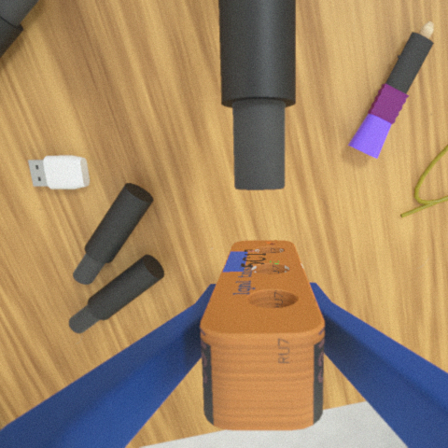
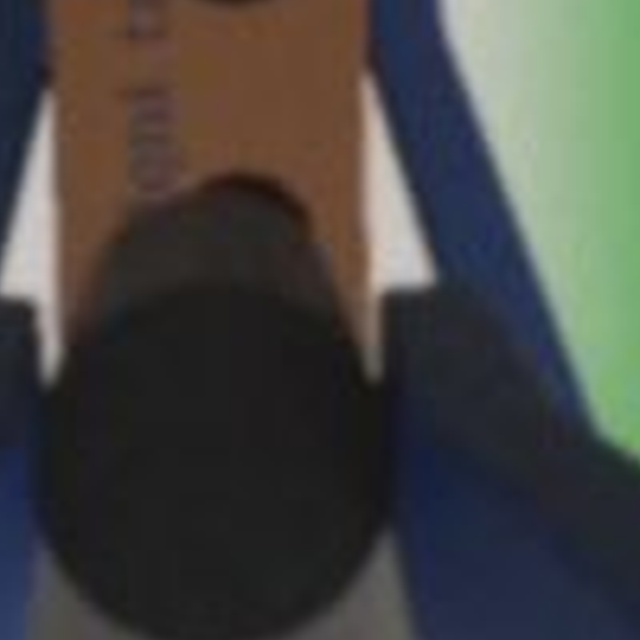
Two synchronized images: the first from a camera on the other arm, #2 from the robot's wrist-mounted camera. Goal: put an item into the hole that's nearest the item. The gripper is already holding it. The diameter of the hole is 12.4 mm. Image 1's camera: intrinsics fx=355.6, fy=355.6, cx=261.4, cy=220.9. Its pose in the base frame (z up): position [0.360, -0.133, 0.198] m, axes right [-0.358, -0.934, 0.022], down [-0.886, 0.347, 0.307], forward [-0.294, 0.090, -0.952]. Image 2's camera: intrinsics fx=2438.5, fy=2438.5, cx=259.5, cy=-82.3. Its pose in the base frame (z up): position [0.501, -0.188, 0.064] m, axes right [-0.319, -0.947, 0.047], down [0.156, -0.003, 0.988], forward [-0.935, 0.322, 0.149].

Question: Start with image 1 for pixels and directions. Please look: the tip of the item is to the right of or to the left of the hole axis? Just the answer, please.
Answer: left

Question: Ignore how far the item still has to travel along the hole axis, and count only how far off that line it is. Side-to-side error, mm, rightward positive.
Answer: -2.8 mm

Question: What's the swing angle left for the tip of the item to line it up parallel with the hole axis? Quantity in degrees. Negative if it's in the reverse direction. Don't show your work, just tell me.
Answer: 0

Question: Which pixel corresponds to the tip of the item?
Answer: (259,188)

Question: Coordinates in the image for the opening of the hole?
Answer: (272,297)

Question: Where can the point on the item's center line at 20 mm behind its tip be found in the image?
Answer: (258,101)

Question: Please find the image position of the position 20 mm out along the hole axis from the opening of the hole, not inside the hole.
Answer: (271,217)

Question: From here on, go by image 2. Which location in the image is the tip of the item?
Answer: (208,282)

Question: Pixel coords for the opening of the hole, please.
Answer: (241,244)

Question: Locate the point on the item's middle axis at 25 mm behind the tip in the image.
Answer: (209,336)

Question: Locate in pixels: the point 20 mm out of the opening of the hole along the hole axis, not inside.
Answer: (245,276)

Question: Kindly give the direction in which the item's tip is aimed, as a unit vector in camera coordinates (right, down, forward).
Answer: [-0.02, 0.01, 1.00]

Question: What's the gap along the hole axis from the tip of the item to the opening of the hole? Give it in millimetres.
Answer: 26.9 mm

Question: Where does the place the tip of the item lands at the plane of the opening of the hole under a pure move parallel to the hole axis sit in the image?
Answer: (207,238)

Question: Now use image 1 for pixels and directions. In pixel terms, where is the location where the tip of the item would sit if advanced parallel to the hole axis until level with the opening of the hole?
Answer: (261,297)
